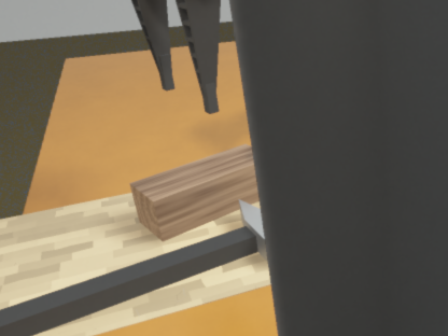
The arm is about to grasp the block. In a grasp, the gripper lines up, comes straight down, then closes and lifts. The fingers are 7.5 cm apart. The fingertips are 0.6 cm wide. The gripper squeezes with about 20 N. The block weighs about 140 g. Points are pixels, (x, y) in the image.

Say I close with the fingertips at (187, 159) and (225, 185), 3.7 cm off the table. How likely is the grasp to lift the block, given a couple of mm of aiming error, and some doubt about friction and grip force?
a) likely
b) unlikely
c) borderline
a
